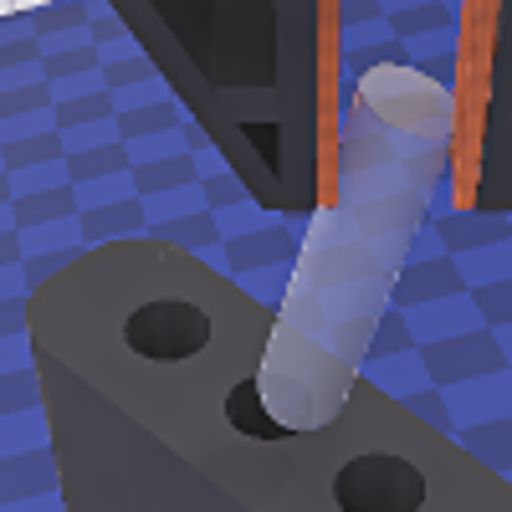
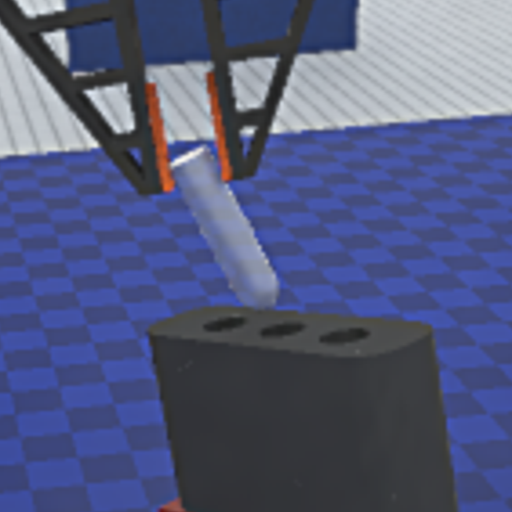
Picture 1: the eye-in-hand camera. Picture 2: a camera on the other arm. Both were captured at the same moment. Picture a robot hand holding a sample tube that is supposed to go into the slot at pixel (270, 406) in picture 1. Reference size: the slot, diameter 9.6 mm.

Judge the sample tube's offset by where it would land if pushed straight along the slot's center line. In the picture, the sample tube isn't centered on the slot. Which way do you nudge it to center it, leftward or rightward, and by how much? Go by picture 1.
Leftward, 2.1 mm
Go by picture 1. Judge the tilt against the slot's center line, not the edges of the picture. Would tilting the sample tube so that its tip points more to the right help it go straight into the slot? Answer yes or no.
yes
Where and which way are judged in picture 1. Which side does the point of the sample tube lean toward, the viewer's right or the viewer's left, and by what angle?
The viewer's left, 18°
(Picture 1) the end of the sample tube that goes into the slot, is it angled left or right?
left
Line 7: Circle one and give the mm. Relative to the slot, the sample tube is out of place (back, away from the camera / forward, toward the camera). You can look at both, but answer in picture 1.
Forward, toward the camera, 5.4 mm
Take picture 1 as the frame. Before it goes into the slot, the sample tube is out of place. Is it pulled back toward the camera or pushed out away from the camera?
Pulled back
